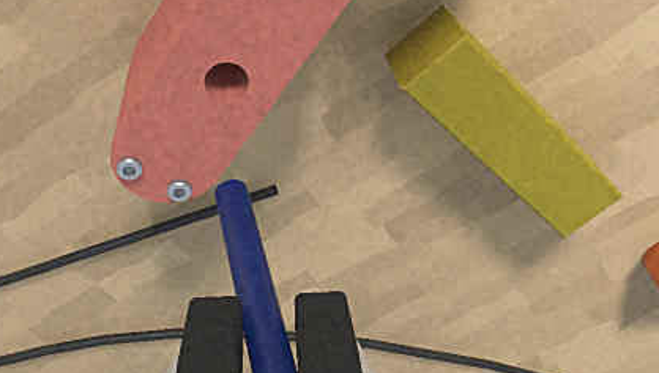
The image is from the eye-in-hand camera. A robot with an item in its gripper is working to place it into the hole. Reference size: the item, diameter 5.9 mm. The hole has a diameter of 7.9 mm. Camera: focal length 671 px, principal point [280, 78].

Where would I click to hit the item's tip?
[231, 192]
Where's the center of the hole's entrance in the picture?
[226, 82]
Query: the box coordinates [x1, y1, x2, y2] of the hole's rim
[204, 62, 248, 101]
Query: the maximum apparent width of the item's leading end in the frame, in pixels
34 px
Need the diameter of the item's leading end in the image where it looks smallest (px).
24 px
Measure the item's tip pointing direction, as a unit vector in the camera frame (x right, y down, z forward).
[-0.22, -0.54, 0.81]
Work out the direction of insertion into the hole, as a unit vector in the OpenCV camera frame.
[-0.09, -0.48, 0.87]
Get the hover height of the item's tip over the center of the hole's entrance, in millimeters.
9.7 mm
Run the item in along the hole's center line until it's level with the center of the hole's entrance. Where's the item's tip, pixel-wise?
[229, 159]
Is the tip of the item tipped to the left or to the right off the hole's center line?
Left
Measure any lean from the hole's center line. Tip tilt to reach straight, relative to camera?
5° away from the camera.
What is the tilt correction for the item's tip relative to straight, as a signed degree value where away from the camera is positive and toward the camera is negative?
+5°
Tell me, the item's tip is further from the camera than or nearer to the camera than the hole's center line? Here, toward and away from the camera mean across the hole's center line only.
Further
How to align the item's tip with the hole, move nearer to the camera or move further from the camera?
Nearer
